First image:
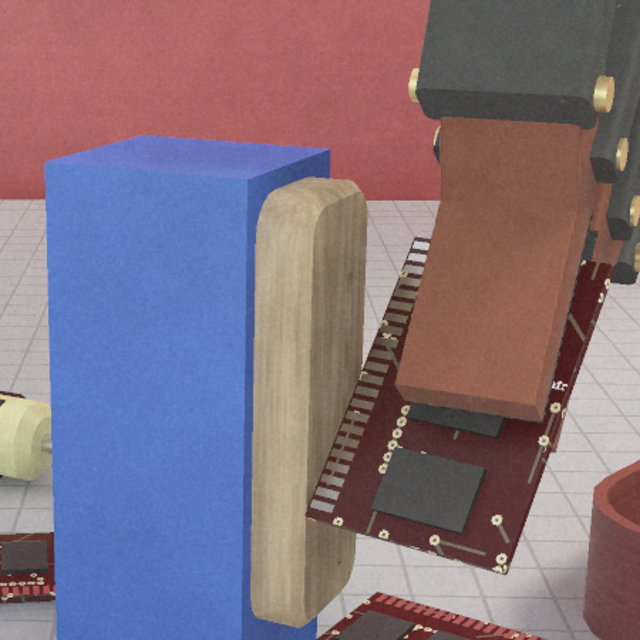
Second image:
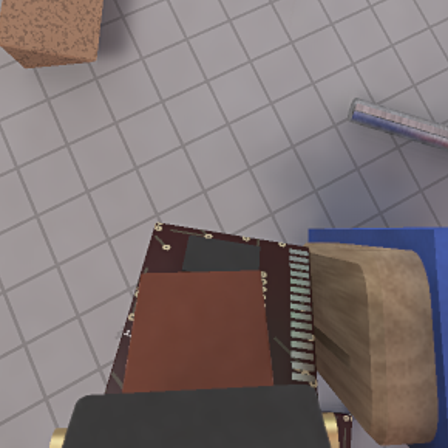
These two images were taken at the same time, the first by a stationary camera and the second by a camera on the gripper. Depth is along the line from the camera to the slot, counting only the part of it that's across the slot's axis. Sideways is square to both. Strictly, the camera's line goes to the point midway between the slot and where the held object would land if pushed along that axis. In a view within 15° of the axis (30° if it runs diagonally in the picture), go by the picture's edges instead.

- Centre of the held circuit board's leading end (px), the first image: (362, 374)
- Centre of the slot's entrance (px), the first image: (344, 422)
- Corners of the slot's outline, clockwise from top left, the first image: (347, 274), (352, 271), (342, 561), (337, 566)
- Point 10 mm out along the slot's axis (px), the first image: (409, 433)
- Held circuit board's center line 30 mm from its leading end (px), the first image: (558, 415)
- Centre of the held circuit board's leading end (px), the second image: (313, 344)
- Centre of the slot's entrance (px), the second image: (320, 336)
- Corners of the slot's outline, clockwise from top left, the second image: (300, 313), (349, 356), (350, 371), (300, 323)
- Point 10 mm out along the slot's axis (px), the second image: (264, 338)
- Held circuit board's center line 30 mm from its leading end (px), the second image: (130, 316)
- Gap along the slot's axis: 2.6 mm
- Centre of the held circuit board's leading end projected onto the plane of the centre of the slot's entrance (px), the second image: (329, 343)
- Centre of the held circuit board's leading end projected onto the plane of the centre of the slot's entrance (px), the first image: (345, 372)
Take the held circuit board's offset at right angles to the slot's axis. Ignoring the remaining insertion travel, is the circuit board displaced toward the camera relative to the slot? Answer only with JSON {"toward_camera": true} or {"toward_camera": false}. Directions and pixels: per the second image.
{"toward_camera": true}
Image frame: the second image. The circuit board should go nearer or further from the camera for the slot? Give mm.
Further, 7.8 mm.
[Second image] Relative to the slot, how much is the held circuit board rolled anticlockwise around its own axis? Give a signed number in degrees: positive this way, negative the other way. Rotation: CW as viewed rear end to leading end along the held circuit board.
-39
